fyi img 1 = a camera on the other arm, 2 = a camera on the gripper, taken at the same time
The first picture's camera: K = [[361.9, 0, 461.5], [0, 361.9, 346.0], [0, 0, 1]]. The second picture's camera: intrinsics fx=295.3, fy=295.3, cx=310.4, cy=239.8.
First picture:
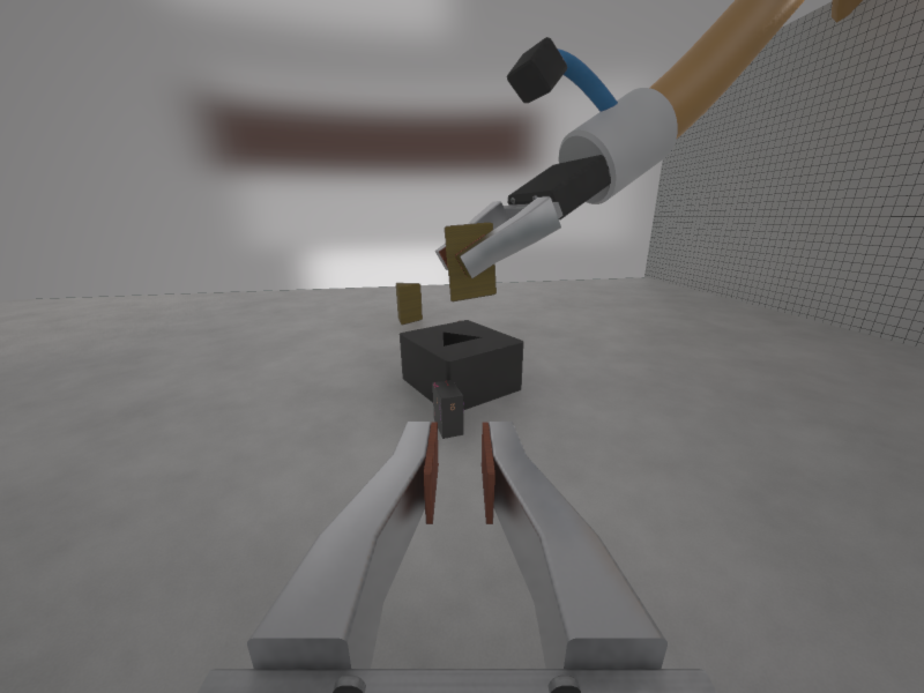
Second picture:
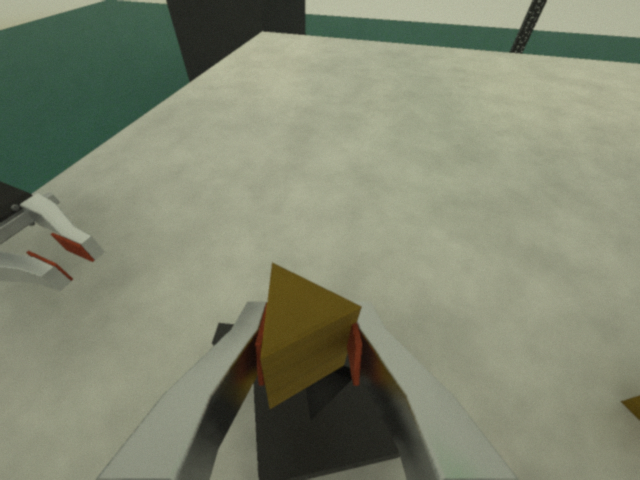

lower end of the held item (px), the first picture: (468, 296)
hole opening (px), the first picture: (456, 338)
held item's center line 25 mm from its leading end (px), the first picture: (466, 266)
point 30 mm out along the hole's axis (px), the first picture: (455, 305)
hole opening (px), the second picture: (323, 378)
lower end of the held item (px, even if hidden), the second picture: (297, 365)
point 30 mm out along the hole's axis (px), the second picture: (325, 361)
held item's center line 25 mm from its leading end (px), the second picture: (297, 342)
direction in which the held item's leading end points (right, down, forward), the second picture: [-0.04, 0.70, 0.71]
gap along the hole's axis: 40.3 mm
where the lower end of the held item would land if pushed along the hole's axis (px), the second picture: (299, 388)
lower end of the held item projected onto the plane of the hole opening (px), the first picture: (468, 342)

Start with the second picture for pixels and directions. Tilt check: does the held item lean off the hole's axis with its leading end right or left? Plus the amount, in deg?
2.5° left

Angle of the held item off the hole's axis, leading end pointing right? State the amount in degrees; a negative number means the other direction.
-2.5

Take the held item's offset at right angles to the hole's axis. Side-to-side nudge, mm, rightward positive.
14.8 mm

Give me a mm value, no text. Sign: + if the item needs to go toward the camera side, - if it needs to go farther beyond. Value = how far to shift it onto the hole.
-5.5

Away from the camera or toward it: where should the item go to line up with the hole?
Away from it

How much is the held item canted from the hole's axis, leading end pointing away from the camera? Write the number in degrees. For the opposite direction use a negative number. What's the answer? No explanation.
-3.2

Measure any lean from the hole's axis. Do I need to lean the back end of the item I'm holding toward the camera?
Yes.

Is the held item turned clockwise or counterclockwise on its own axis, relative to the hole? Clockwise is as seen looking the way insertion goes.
clockwise

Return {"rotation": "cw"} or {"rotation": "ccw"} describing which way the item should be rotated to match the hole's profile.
{"rotation": "ccw"}

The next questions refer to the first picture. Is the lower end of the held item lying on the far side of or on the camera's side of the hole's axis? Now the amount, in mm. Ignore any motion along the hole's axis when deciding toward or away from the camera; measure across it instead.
11.5 mm to the camera's side

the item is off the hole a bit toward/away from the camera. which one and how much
toward, 11.5 mm

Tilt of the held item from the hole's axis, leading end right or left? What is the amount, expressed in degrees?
3.9° right

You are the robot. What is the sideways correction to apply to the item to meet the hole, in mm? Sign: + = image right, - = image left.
-10.8 mm

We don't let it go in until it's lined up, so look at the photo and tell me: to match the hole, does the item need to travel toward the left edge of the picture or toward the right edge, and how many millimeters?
Toward the left edge, 10.8 mm
